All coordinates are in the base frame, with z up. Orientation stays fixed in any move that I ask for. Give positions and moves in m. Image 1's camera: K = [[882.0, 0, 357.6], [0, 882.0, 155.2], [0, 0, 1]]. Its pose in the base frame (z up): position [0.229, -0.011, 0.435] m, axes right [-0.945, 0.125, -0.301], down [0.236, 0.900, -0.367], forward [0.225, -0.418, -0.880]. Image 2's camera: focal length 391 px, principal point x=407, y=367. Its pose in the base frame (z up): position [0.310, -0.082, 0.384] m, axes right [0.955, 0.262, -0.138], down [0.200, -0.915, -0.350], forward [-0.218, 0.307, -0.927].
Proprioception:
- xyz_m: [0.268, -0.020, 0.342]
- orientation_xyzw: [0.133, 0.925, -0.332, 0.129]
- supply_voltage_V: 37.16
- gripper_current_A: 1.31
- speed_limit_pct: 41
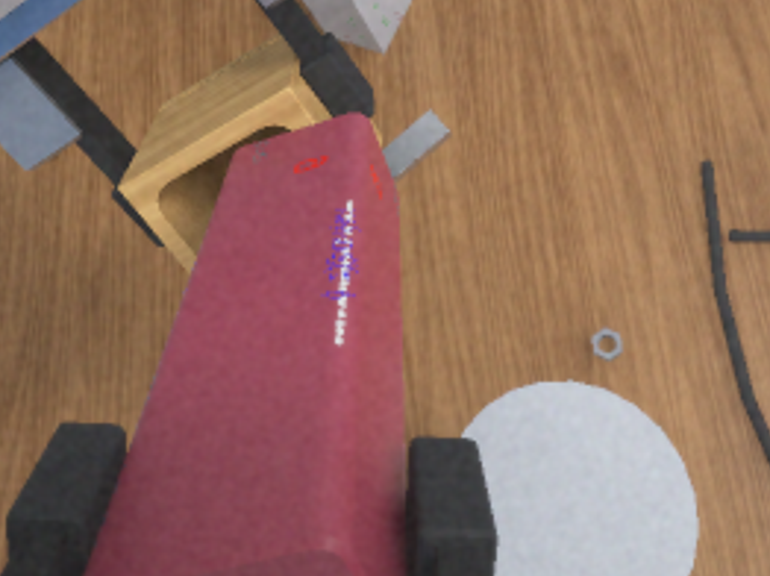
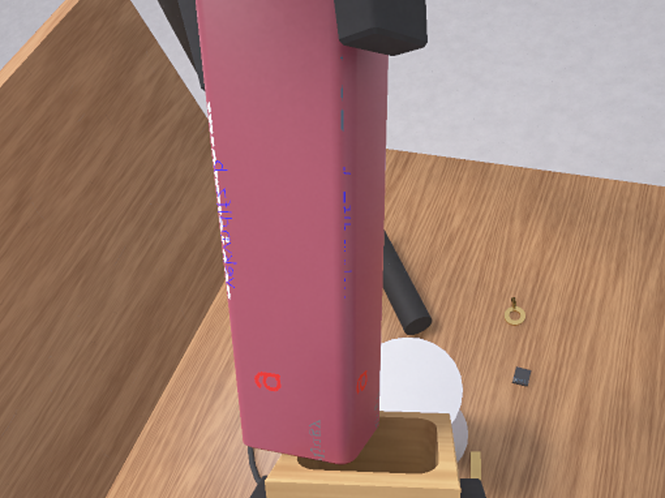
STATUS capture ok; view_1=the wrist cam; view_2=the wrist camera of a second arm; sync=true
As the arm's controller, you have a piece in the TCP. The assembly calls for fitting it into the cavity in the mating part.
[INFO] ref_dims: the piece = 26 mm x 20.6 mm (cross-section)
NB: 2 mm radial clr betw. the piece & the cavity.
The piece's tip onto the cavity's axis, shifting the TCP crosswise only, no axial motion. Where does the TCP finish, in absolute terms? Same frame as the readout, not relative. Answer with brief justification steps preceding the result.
Now at [0.268, -0.020, 0.342]
Move by [0.013, 0.003, -0.001]
x: 0.268 + 0.013 = 0.281
y: -0.020 + 0.003 = -0.017
z: 0.342 - 0.001 = 0.341
=> [0.281, -0.017, 0.341]

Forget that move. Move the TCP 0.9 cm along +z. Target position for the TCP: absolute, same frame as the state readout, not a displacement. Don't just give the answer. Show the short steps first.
Now at [0.268, -0.020, 0.342]
Move by [0.000, 0.000, 0.009]
x: 0.268 + 0.000 = 0.268
y: -0.020 + 0.000 = -0.020
z: 0.342 + 0.009 = 0.351
=> [0.268, -0.020, 0.351]
